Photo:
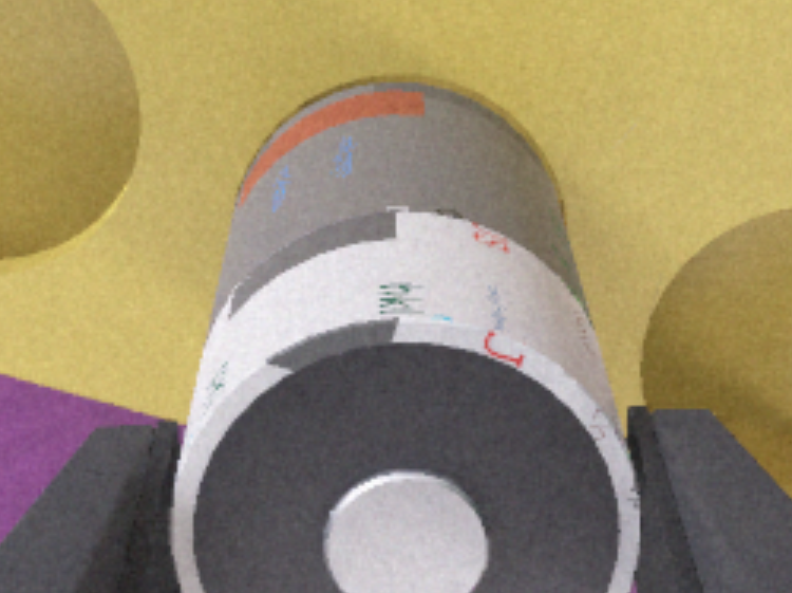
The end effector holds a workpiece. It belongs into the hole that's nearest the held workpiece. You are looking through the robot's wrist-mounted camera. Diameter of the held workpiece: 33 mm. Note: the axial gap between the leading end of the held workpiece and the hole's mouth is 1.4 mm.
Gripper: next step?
It's lined up and straight, so slide it straight in.
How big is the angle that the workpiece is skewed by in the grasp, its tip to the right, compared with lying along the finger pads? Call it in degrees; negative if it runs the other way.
0
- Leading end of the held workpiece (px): x=397, y=245
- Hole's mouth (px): x=399, y=240
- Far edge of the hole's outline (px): x=404, y=393
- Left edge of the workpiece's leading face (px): x=231, y=250
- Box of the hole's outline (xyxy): [233, 74, 566, 393]
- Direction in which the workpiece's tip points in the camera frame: [-0.03, -0.46, 0.89]
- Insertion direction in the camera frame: [-0.03, -0.46, 0.89]
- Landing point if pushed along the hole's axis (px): x=397, y=240
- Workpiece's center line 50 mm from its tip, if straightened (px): x=404, y=472
